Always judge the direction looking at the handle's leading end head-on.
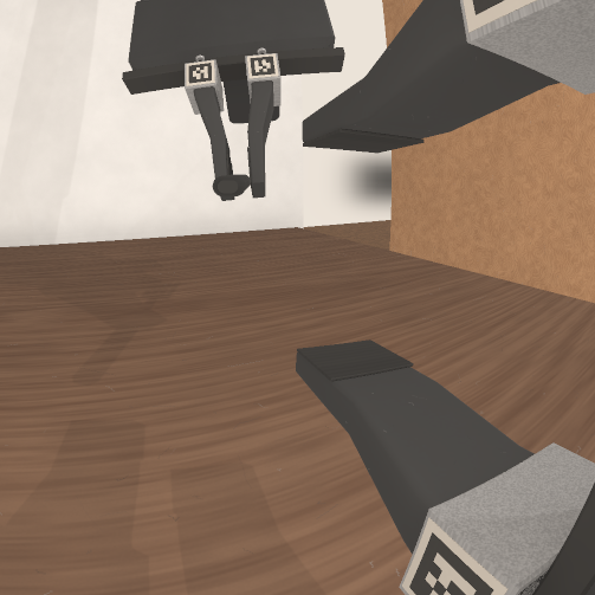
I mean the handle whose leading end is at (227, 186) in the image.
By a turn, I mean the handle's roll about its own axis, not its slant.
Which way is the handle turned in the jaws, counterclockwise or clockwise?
clockwise
